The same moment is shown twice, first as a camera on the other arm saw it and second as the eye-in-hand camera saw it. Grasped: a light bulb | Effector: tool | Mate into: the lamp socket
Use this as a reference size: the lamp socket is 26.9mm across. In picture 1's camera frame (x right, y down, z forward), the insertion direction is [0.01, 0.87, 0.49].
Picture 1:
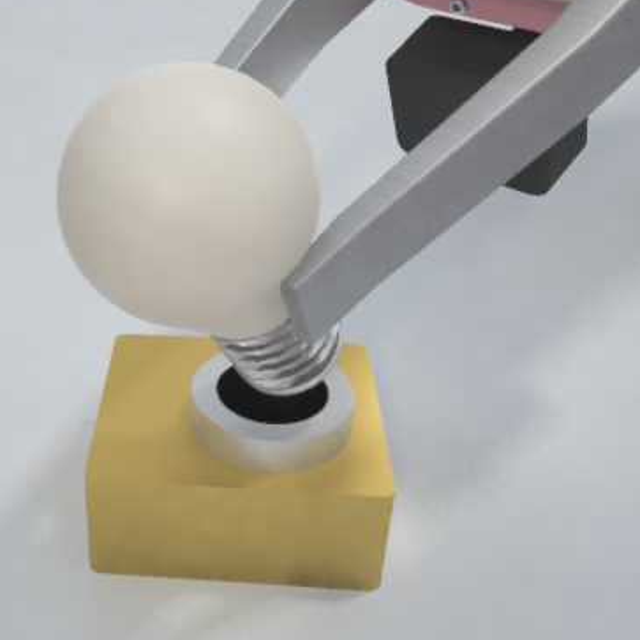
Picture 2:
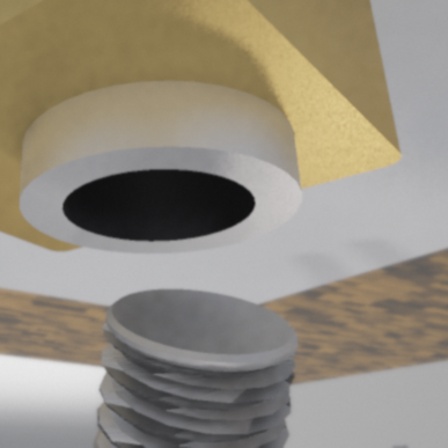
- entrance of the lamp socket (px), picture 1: (272, 389)
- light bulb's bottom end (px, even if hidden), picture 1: (290, 347)
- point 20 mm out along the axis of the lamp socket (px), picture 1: (277, 318)
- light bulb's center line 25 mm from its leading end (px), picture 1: (249, 287)
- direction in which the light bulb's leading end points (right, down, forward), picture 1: [0.45, 0.55, 0.71]
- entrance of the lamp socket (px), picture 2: (157, 209)
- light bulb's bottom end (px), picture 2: (200, 317)
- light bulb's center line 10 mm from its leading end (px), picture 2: (193, 388)
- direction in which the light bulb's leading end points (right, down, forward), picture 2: [0.07, -0.99, -0.16]
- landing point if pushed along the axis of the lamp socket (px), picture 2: (194, 213)
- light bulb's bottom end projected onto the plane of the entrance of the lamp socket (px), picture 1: (286, 400)
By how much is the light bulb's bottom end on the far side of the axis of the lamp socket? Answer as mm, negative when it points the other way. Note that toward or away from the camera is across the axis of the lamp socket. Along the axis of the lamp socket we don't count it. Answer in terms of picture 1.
-4.0
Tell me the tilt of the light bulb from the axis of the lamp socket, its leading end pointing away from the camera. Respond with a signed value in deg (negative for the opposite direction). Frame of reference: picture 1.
27
